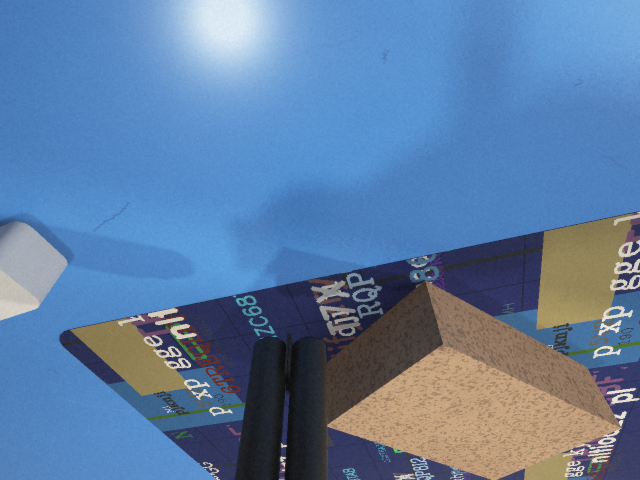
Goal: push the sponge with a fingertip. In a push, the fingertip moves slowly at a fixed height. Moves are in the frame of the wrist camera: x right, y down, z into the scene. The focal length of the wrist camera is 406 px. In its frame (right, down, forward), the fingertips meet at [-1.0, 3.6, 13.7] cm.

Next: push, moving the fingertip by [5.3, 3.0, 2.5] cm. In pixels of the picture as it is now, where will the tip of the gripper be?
[426, 404]

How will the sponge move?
It slides along with almost no turn.
